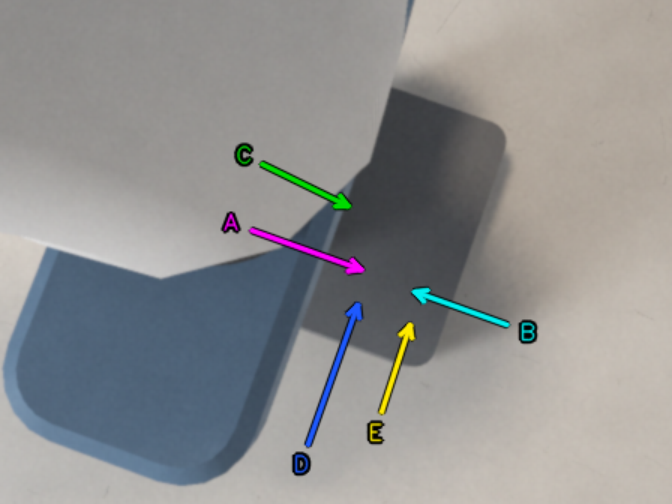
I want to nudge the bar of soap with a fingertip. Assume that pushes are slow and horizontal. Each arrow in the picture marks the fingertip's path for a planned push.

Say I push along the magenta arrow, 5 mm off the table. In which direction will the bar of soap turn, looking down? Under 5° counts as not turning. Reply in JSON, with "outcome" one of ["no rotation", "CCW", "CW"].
{"outcome": "CCW"}
